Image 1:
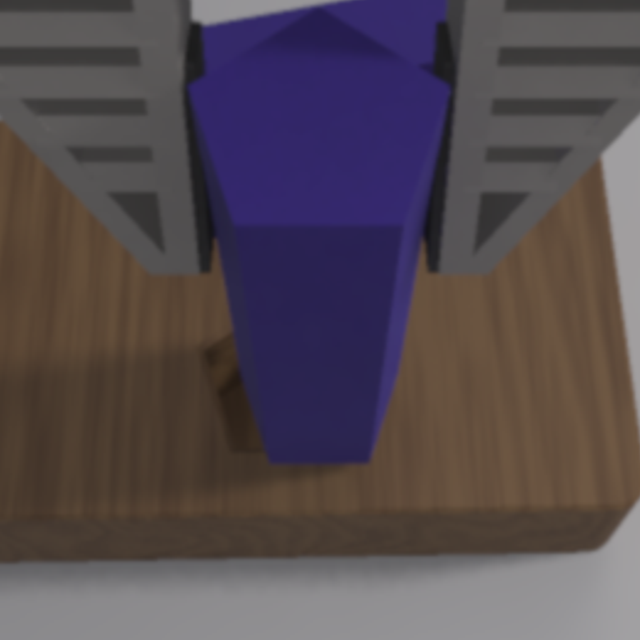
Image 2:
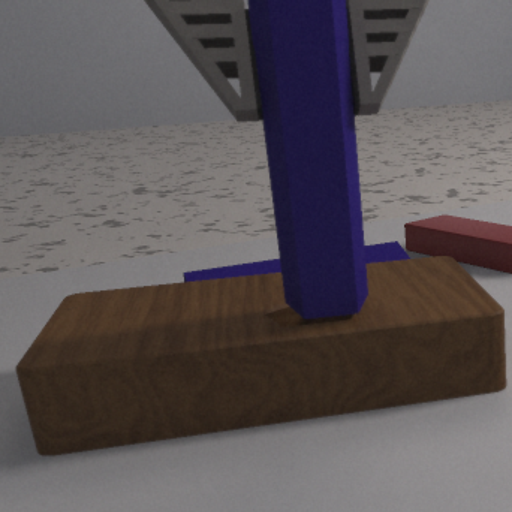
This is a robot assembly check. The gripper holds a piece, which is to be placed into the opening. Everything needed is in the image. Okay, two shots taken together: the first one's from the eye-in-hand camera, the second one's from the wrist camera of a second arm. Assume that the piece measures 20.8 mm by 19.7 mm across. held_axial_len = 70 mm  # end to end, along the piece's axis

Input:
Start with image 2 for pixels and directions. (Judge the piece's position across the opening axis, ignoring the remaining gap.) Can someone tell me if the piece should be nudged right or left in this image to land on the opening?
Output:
It should be nudged left.
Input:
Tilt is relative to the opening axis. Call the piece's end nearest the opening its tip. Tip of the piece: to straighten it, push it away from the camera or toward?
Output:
Toward
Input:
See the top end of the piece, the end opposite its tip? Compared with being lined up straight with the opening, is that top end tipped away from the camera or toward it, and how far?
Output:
Toward the camera, 4.6 degrees.
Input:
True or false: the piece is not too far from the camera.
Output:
True
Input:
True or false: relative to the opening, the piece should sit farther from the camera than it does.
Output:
True
